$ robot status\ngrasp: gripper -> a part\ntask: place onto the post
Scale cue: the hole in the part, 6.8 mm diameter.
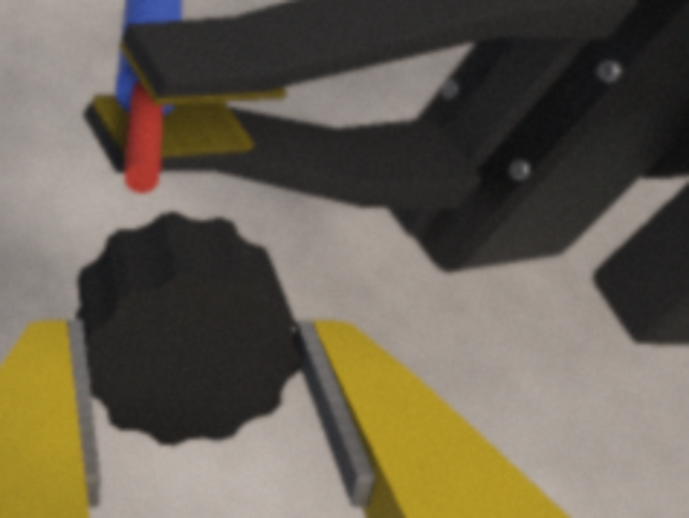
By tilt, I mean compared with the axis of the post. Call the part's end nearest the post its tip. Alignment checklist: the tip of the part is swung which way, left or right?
left

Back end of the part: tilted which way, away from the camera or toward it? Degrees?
Toward the camera, 5°

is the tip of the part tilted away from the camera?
yes

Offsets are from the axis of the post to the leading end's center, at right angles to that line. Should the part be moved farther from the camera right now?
No

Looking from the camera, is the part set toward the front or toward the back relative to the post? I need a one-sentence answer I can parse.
It is set toward the back.

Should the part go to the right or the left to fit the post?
It should go to the left.

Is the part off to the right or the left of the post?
It's off to the right.
